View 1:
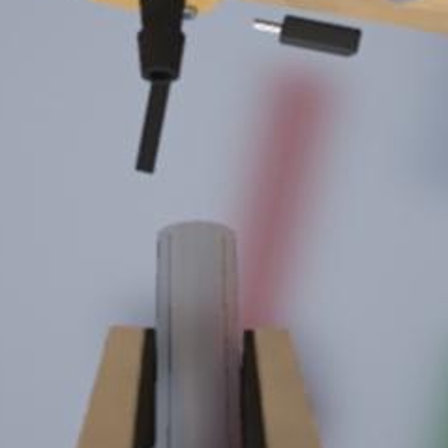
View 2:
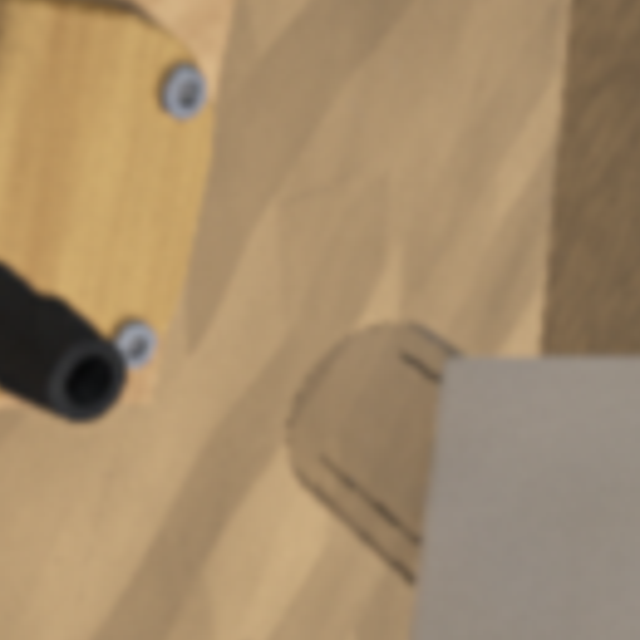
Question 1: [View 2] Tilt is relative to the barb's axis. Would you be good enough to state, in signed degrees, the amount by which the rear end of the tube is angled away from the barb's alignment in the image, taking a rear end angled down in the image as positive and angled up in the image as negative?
+7°
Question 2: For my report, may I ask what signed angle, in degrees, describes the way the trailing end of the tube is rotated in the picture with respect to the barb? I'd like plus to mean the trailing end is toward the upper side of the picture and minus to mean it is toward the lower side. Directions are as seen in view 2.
-7°
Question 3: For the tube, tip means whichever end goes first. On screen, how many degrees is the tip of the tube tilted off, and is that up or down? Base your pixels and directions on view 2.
7°, up
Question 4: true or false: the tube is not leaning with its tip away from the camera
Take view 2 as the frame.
false
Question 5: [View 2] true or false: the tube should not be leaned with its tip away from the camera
true
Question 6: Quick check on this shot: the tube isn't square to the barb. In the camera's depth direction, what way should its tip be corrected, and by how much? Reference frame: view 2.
Toward the camera, 7°
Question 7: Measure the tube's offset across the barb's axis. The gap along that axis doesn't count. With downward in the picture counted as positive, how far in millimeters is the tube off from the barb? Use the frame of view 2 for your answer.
-8.0 mm
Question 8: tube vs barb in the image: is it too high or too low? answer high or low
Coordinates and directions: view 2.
high
